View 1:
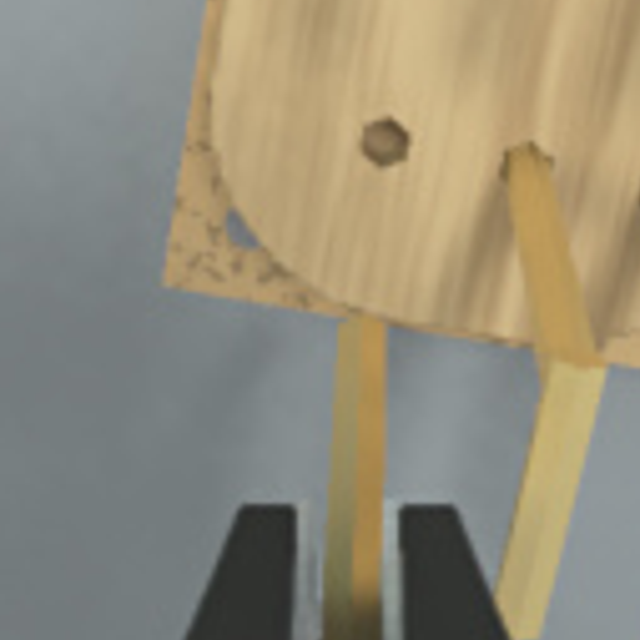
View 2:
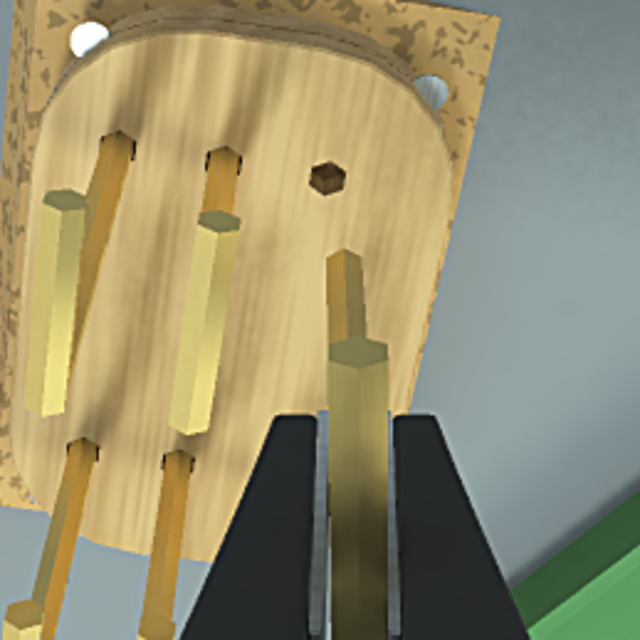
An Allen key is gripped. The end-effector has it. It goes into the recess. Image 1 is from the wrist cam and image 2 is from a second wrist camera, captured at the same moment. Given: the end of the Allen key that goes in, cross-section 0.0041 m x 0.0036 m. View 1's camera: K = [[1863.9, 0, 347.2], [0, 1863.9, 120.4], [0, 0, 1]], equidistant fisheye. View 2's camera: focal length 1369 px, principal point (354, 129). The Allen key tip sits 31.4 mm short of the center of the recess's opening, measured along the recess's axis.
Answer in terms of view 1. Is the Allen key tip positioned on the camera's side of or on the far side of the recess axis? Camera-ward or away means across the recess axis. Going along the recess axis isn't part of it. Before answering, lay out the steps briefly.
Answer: View 1: leading end at (362, 335), recess at (385, 143)
View 2: leading end at (344, 265), recess at (327, 178)
Let g be the gap along the axis, d the offset away from view 1's camera, and s the offset to the right in view 1
s ≈ -1.2 mm
In view 1 it looks 14.6 mm out along the axis: 0.28 g + 0.96 d + 0.01 s = 14.6
In view 2 it looks 8.9 mm out along the axis: 0.45 g - 0.89 d - 0.04 s = 8.9
Solving: g = 31.6 mm, d = 6.0 mm
Final answer: Far side

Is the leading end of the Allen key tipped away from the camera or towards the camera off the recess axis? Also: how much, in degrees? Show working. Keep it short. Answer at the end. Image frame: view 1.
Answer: If it were straight, the Allen key would be seen about 22° from end-on
It's seen about 28° from end-on
Its rear end leans 28 - 22 = 6° away from the camera, so its leading end points towards the camera
Final answer: 6 deg towards

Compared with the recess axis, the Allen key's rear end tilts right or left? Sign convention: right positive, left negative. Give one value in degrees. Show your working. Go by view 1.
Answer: Leading end at (362, 335)
30 mm back along its center line: (353, 564)
If it were straight, that would be at (351, 521)
The difference has a component of 3.7 px right
At about 16.42 px/mm, that's 3.7 / 16.42 = 0.2 mm
Its rear end leans asin(0.2 / 30) = 0° that way
Final answer: 0
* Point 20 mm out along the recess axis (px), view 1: (382, 213)
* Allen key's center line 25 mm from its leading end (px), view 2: (349, 389)
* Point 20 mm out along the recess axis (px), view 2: (329, 260)
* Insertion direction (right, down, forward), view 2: [-0.03, -0.42, 0.91]
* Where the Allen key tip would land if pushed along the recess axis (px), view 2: (338, 135)
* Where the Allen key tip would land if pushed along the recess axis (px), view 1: (369, 205)

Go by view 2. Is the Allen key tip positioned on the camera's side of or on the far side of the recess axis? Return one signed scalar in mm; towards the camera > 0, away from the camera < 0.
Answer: 5.9

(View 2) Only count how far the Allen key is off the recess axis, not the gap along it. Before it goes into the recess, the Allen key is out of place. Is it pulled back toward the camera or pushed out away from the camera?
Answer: Pulled back
